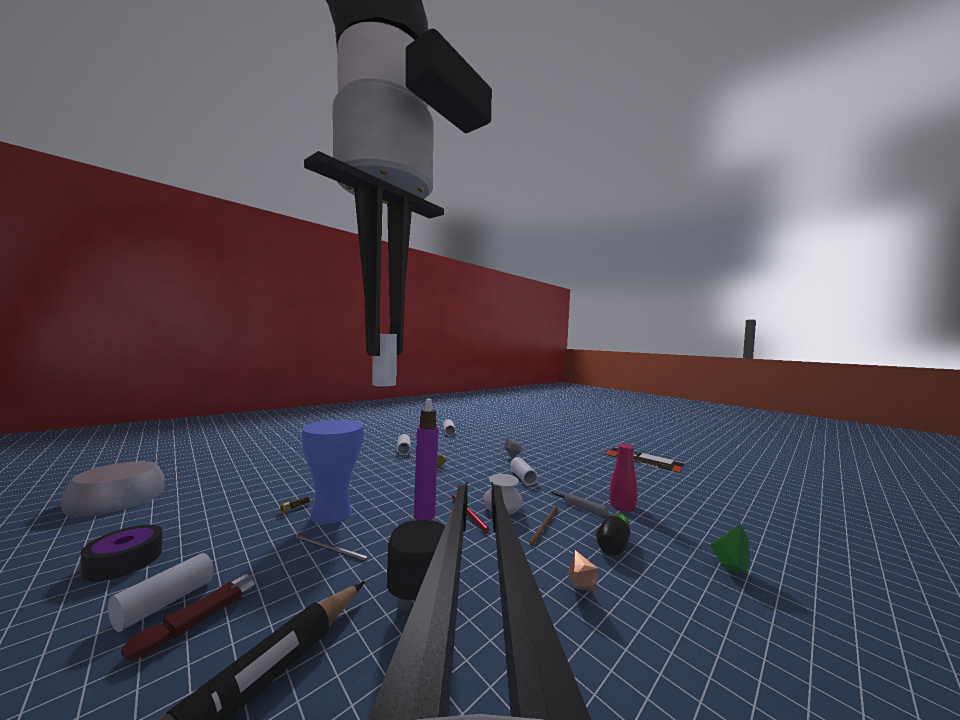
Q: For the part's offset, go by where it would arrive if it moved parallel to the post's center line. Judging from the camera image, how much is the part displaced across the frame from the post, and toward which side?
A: 36.3 mm toward the left
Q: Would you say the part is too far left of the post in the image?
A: Yes
